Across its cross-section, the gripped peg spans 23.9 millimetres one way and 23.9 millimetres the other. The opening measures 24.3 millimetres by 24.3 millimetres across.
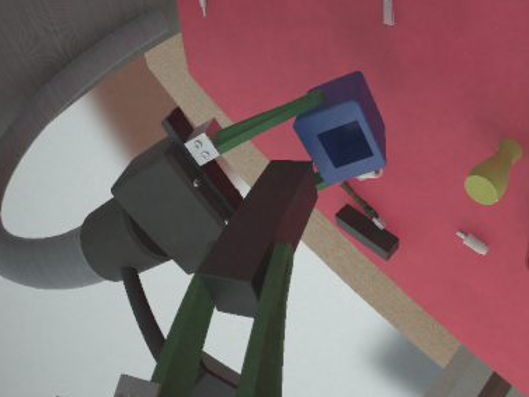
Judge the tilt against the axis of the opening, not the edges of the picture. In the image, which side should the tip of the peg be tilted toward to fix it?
Left
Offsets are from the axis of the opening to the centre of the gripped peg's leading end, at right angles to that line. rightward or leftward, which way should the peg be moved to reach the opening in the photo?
rightward
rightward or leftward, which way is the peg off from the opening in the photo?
leftward
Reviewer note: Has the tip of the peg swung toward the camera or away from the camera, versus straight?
The tip has swung 2° away from the camera.
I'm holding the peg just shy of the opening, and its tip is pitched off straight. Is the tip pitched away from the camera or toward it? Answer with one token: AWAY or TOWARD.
AWAY
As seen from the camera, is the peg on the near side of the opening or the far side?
far
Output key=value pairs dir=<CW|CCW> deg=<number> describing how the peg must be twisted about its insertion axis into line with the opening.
dir=CCW deg=19
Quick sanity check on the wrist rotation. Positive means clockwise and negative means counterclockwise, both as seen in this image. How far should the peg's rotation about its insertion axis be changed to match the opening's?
-19°
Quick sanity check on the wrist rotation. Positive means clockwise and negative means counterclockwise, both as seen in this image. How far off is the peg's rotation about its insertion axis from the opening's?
19°
